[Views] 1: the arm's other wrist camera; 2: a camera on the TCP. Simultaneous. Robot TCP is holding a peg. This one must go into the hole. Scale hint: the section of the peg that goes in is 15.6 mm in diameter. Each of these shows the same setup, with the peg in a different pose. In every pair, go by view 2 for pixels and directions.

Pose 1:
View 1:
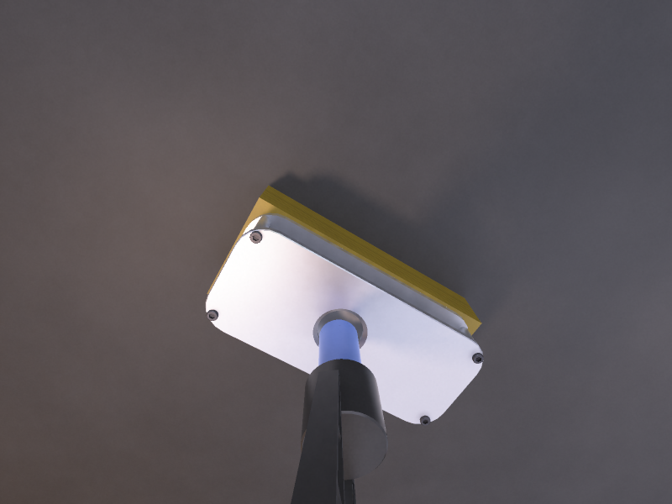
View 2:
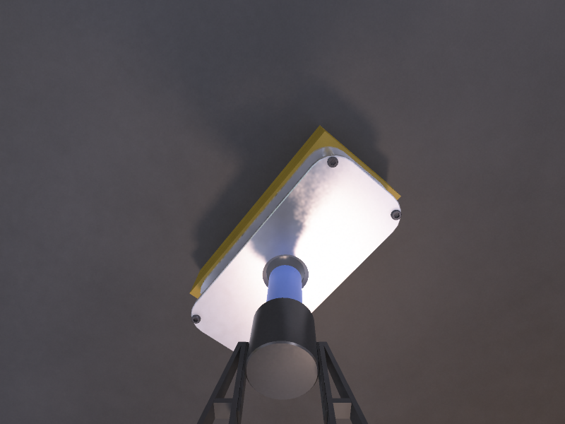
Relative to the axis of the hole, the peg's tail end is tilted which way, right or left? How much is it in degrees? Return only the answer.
Left, 1°
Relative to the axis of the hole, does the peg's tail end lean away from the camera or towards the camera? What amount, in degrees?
Towards, 1°
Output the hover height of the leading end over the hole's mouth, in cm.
0.1 cm

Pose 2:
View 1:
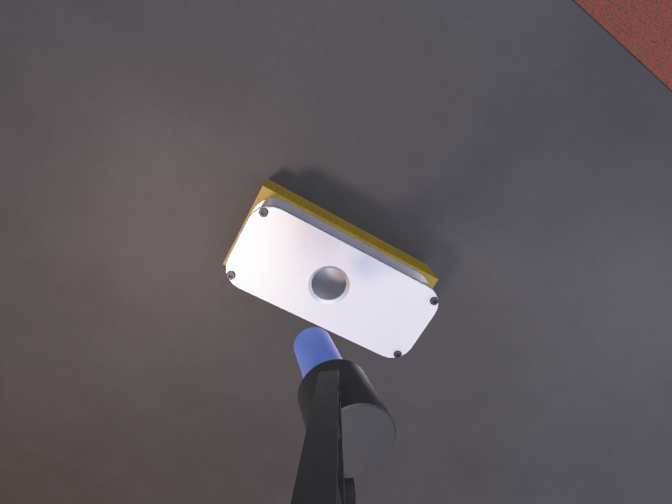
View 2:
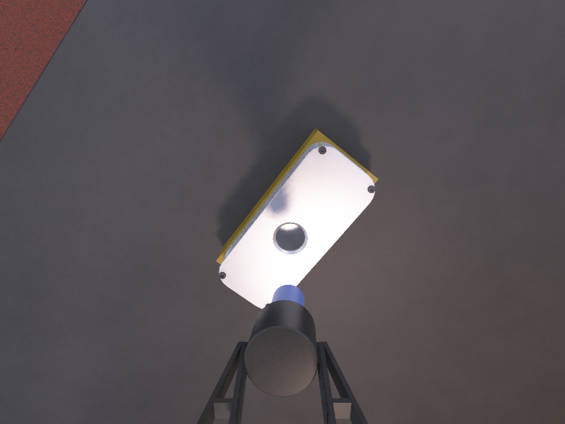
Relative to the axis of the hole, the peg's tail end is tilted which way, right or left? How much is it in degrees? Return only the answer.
Left, 2°
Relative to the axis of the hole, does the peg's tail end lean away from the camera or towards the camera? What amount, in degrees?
Towards, 12°
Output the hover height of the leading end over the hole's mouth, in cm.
5.6 cm

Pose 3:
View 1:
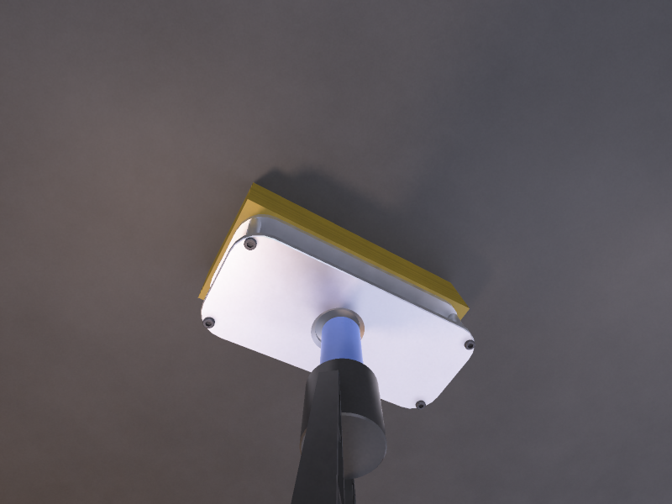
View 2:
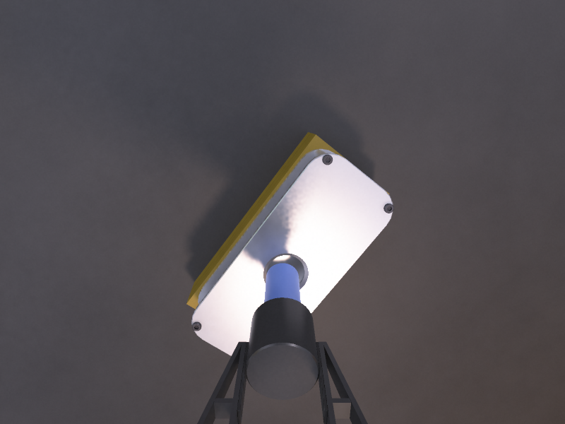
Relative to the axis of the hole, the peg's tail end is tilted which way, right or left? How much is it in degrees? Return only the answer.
Left, 5°
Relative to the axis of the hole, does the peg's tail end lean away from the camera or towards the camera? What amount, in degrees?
Away, 4°
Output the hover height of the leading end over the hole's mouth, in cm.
0.3 cm

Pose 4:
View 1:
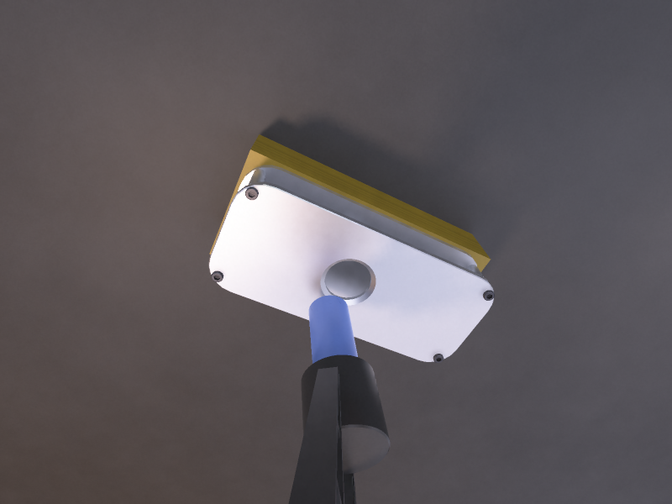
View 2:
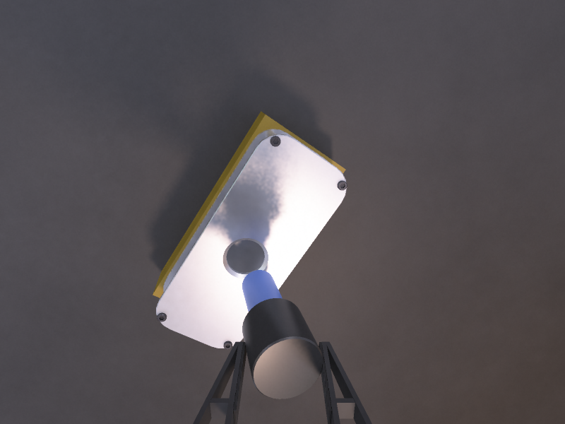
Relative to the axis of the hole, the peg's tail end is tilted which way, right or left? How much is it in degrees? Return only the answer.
Right, 6°
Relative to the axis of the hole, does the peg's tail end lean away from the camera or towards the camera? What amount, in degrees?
Towards, 3°
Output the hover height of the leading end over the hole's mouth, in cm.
0.8 cm
